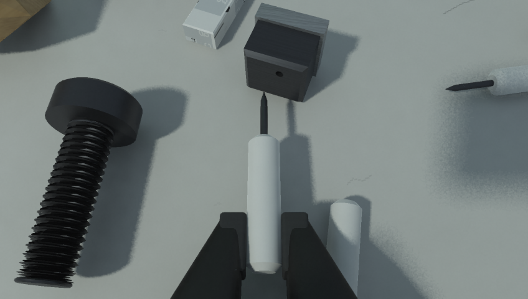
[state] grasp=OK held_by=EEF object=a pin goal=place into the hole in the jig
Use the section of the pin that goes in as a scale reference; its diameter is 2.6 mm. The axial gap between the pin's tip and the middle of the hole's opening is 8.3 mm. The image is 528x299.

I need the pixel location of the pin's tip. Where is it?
[263, 92]
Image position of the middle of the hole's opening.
[279, 74]
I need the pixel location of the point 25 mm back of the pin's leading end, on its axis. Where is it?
[263, 152]
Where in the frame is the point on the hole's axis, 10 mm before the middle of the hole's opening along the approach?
[270, 95]
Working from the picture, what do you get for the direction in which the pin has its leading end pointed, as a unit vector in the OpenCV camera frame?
[0.00, -0.89, 0.46]
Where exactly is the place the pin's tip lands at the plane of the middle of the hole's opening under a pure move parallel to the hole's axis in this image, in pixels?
[271, 75]
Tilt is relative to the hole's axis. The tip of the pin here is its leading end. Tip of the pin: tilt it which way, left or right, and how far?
19° to the right
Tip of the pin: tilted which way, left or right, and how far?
19° to the left
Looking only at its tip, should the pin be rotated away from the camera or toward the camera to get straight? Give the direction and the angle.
Toward the camera, 6°
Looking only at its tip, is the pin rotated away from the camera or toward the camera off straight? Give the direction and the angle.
Away from the camera, 6°
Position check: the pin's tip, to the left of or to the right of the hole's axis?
left
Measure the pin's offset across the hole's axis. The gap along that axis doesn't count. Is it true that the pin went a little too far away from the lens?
Yes
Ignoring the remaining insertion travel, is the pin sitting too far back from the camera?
Yes.
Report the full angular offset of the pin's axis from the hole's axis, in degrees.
20
